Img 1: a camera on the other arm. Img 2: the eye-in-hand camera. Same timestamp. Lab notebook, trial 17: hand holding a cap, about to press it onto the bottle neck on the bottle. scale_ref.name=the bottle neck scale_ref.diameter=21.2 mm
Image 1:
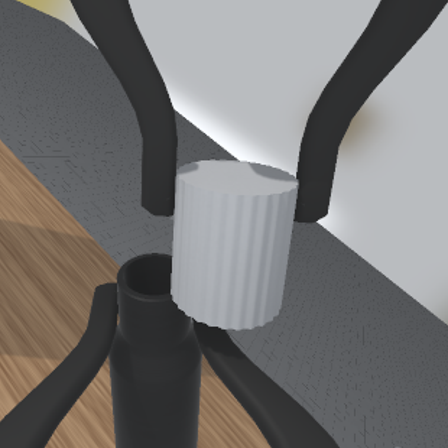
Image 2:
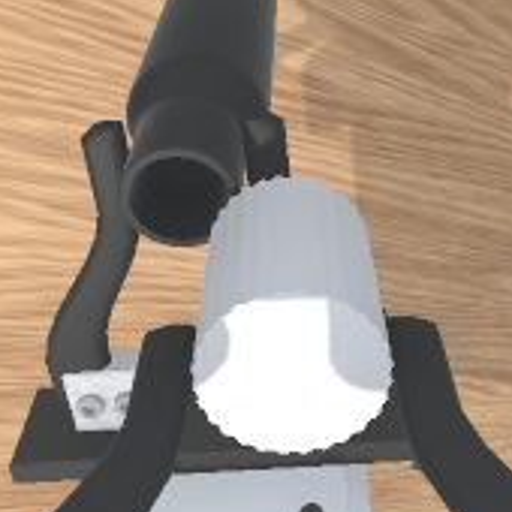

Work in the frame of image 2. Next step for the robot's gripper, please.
Tilt the cap's back end 7° to the far side, pivoting on its leading end. Move the cap 19.6 mm left and 6.2 mm to the near side. Then push it straight on.

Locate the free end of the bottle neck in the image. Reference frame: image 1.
x=154, y=274

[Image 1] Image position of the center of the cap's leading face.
x=224, y=293

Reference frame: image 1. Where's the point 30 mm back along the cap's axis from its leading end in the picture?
x=235, y=181

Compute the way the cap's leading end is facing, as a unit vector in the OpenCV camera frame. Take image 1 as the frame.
[-0.03, 0.96, 0.29]

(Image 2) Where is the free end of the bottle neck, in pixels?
x=179, y=199

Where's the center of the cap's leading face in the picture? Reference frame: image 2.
x=289, y=246

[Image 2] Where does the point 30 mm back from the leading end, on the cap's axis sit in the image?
x=292, y=368

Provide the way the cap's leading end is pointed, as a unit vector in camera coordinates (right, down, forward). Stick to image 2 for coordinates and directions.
[-0.03, -0.34, 0.94]

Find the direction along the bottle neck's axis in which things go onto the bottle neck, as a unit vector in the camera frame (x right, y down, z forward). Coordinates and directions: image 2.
[0.00, -0.44, 0.90]

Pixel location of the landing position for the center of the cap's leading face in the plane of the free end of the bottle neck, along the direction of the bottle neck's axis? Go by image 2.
x=289, y=240

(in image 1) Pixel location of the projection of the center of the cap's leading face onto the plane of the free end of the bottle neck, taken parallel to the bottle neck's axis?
x=224, y=298
